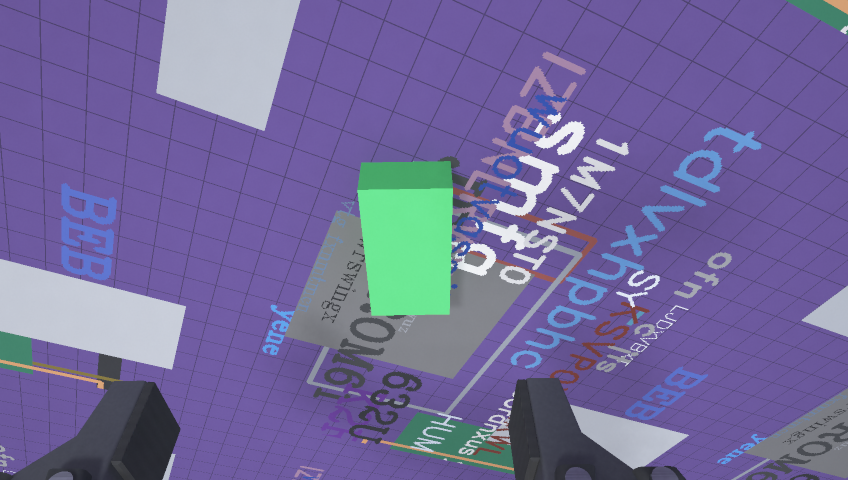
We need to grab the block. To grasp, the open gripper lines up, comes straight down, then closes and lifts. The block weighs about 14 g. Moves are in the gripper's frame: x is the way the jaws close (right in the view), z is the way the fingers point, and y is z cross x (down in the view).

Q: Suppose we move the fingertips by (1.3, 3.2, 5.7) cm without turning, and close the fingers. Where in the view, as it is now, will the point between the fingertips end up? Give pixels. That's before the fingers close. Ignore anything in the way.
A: (408, 308)

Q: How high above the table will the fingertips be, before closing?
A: 0.4 cm

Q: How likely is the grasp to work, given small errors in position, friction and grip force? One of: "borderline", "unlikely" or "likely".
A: borderline

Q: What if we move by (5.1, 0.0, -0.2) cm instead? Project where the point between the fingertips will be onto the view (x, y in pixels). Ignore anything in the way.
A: (574, 409)

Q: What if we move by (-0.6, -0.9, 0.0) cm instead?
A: (307, 379)

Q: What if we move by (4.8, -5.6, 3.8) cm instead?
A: (568, 84)

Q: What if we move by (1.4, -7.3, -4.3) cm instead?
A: (369, 360)
